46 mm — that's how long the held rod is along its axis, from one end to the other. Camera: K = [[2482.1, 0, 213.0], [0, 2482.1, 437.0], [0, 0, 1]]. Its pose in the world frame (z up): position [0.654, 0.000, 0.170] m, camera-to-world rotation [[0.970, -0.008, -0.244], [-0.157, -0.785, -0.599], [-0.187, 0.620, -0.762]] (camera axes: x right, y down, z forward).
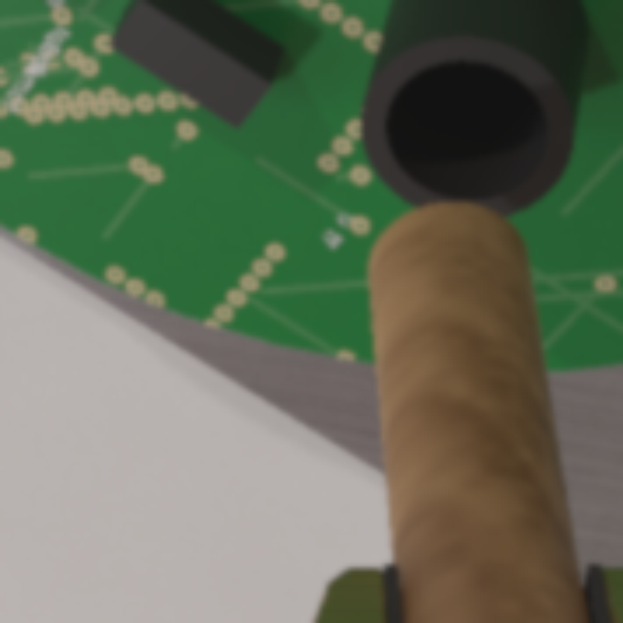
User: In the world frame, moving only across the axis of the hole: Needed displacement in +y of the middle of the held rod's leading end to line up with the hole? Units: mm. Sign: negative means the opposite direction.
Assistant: 3.9
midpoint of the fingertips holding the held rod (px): (489, 589)
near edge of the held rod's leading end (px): (462, 202)
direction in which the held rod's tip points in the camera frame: [0.00, -0.65, 0.76]
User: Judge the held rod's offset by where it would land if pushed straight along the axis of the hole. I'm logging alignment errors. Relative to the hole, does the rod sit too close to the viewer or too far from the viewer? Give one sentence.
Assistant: It sits too far from the viewer.
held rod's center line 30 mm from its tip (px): (488, 596)
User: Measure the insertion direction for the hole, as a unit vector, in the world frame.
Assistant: [0.00, 0.00, -1.00]
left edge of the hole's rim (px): (386, 116)
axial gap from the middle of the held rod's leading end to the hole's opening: 10.0 mm
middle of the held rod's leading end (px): (448, 268)
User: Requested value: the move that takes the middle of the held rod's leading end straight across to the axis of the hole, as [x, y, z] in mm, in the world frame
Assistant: [0.4, 3.9, 0.0]
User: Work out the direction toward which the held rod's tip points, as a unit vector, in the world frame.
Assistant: [-0.18, 0.05, -0.98]
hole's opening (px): (466, 131)
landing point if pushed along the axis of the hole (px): (465, 182)
